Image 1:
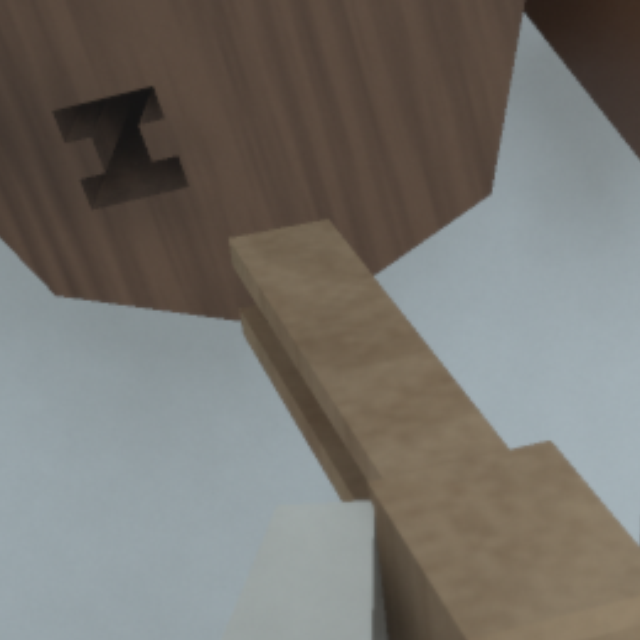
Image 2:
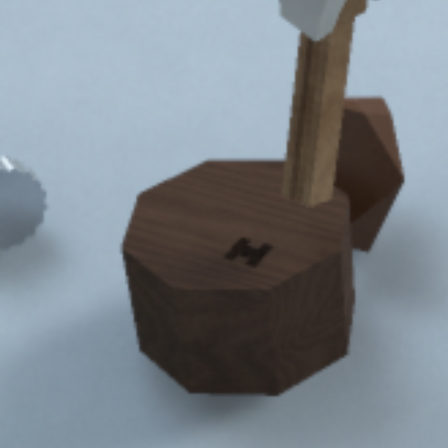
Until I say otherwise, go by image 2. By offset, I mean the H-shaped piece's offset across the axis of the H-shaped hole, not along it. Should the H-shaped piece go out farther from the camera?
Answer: No

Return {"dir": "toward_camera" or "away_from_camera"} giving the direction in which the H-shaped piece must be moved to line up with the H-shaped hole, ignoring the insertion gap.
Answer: {"dir": "toward_camera"}

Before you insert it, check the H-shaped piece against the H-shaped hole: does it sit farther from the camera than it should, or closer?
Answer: Farther

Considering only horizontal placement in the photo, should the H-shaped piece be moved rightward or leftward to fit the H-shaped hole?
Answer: It should be moved leftward.

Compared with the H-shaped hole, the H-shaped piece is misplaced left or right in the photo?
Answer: Right

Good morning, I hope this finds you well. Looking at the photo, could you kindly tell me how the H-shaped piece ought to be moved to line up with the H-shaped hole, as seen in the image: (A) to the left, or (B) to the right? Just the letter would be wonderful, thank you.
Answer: A

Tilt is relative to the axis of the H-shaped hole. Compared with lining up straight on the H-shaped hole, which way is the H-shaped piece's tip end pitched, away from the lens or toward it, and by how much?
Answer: Toward the lens, 15.5°

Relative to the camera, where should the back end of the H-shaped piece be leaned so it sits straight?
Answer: Toward the camera

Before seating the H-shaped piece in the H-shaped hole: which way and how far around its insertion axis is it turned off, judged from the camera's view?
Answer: clockwise 10.4°

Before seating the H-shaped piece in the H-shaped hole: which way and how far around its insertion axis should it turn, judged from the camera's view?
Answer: counterclockwise 10.4°

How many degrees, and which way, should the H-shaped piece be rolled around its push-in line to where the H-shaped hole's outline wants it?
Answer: 10.4° counterclockwise.

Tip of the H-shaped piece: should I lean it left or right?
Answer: Right.

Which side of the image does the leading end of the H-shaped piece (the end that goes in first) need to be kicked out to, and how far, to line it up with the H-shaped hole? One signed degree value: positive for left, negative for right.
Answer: -11.4°
